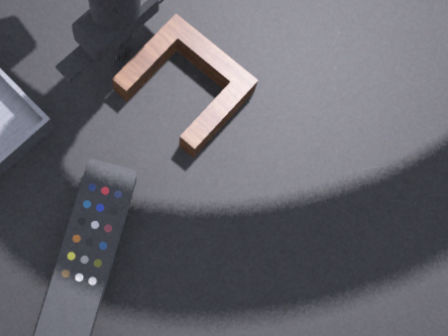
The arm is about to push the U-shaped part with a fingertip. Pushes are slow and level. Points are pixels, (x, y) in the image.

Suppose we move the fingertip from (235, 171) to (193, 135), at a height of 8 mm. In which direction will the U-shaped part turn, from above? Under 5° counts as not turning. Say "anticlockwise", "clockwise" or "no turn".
clockwise
